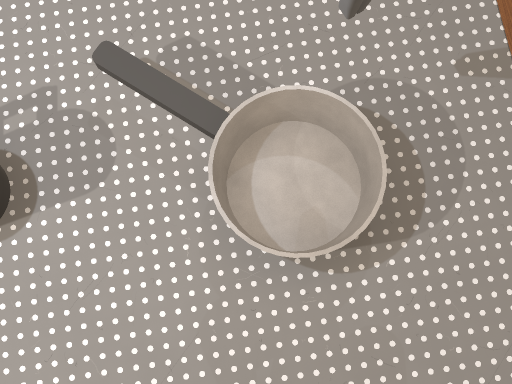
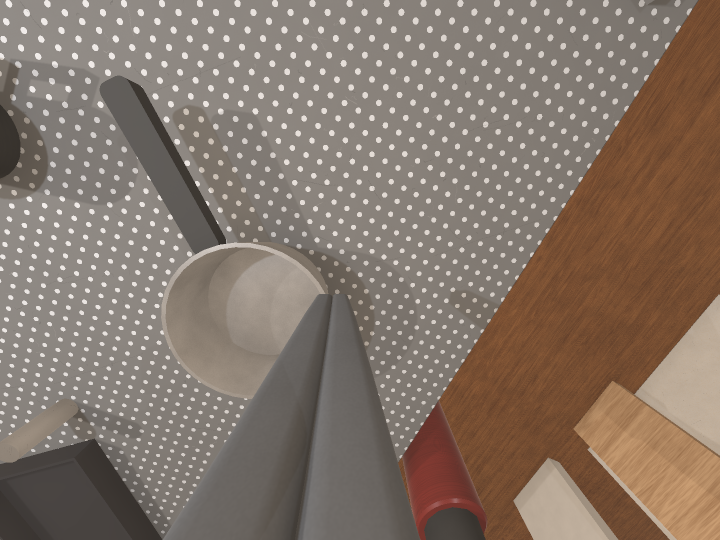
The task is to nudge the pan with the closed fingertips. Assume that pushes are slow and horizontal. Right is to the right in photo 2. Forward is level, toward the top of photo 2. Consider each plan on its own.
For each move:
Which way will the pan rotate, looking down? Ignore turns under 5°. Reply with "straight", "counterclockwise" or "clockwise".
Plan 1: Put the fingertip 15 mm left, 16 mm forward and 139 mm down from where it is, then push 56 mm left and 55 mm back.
straight
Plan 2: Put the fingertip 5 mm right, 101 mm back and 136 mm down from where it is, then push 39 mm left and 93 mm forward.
counterclockwise
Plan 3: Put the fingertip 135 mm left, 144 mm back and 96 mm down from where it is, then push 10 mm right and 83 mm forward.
clockwise
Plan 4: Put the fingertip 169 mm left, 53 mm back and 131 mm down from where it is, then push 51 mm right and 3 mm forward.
straight
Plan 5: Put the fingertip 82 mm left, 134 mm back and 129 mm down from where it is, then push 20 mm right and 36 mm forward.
counterclockwise
